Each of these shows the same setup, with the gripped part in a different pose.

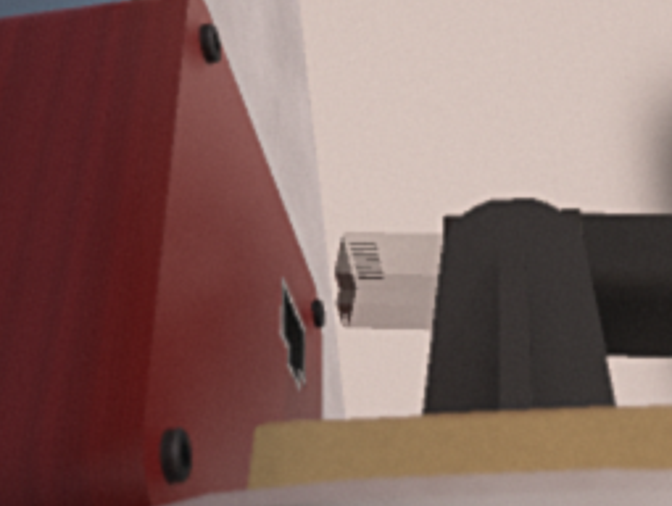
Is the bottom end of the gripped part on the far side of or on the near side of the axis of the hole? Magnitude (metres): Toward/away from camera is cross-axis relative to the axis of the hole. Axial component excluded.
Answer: 0.0009 m to the far side
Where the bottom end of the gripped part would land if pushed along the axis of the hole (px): (290, 288)

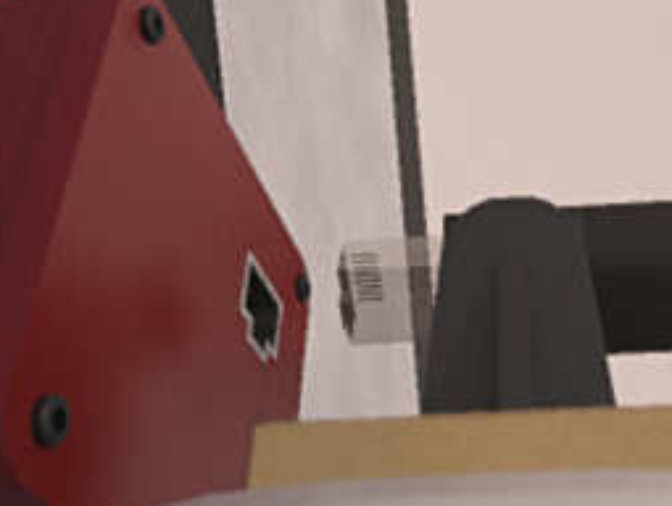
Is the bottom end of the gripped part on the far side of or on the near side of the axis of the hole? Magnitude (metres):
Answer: 0.0019 m to the near side
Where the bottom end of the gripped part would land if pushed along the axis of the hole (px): (257, 301)
